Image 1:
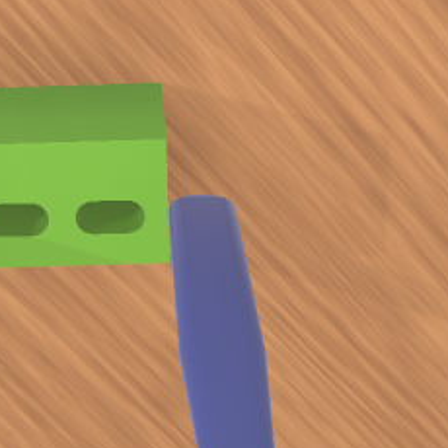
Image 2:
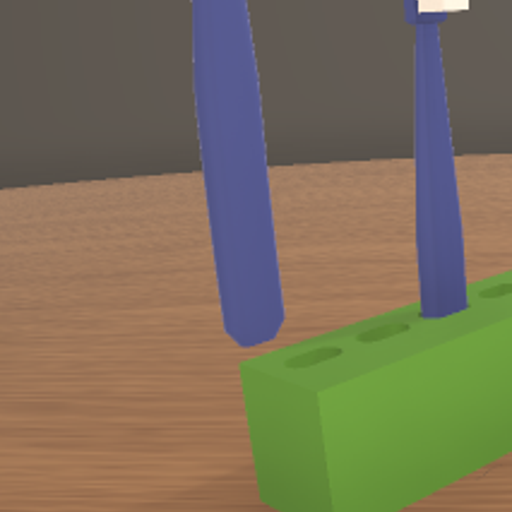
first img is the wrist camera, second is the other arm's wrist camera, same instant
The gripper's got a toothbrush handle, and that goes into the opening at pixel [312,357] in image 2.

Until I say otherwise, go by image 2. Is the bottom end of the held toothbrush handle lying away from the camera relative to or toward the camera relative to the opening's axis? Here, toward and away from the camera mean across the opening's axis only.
Toward
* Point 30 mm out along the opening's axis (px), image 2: (299, 236)
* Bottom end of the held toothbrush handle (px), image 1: (200, 203)
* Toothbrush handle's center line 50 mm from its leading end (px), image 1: (220, 336)
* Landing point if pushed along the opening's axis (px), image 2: (264, 391)
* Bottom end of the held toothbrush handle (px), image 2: (257, 341)
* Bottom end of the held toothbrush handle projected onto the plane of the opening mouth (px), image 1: (197, 180)
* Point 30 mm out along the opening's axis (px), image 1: (107, 284)
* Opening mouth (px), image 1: (110, 217)
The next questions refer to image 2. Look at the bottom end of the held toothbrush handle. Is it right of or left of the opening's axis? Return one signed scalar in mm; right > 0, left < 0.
-12.2
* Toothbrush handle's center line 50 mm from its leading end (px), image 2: (229, 112)
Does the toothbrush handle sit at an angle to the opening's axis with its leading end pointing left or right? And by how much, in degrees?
Right, 0.6 degrees
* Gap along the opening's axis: 11.8 mm
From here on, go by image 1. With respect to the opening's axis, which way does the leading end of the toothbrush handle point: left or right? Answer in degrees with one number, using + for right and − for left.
-0.1
